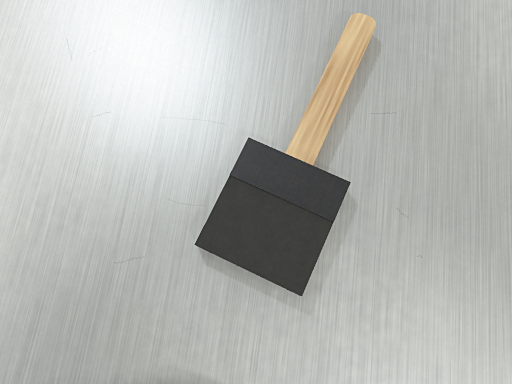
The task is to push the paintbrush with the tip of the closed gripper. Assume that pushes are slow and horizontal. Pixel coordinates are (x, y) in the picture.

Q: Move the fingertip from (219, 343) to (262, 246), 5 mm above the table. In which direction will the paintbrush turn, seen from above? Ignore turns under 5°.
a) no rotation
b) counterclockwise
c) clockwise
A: a
